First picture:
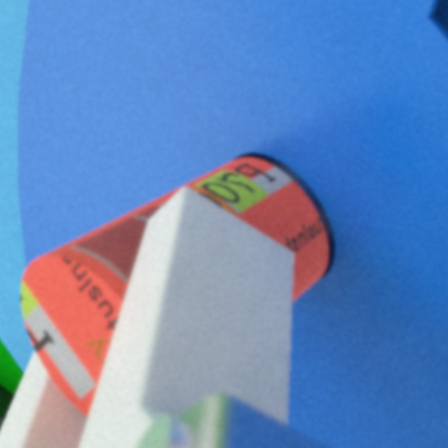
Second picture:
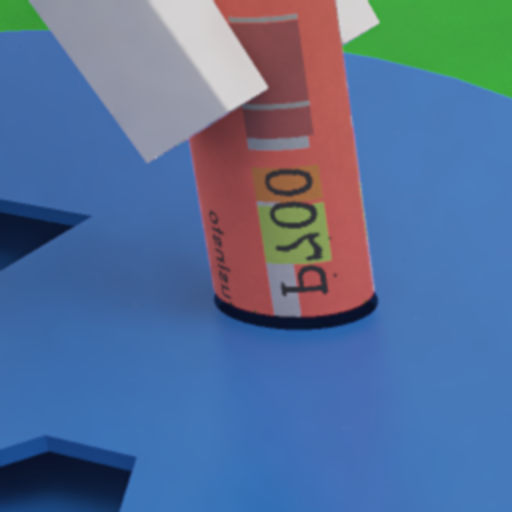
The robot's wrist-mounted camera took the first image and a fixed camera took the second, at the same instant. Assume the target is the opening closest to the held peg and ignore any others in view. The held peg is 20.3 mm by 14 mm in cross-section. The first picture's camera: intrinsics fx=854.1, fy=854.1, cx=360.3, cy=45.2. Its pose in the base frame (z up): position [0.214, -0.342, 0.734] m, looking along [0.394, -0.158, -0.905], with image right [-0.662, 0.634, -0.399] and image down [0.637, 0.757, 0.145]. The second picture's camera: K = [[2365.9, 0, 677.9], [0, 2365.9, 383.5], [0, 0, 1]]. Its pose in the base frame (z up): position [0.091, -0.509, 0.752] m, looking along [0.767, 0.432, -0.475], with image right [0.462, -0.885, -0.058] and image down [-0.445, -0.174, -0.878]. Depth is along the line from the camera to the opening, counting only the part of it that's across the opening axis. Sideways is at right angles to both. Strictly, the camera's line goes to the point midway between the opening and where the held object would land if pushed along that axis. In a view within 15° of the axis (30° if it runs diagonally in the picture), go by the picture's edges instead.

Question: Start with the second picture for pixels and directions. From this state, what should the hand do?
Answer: It's lined up and straight, so slide it straight in.
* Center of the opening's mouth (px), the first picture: (277, 217)
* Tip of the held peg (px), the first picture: (272, 221)
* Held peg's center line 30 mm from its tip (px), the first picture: (134, 313)
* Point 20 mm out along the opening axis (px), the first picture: (196, 272)
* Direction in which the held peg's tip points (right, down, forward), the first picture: [0.40, -0.14, 0.91]
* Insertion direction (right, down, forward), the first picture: [0.40, -0.15, 0.91]
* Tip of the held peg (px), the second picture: (293, 286)
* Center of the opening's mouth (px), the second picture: (295, 299)
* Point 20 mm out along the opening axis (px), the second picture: (271, 138)
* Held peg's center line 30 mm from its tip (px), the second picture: (256, 40)
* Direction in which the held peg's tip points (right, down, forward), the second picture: [0.06, 0.88, 0.48]
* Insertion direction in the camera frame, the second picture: [0.06, 0.88, 0.47]
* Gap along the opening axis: 1.6 mm
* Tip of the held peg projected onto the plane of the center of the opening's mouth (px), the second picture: (295, 299)
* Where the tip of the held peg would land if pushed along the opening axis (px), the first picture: (278, 217)
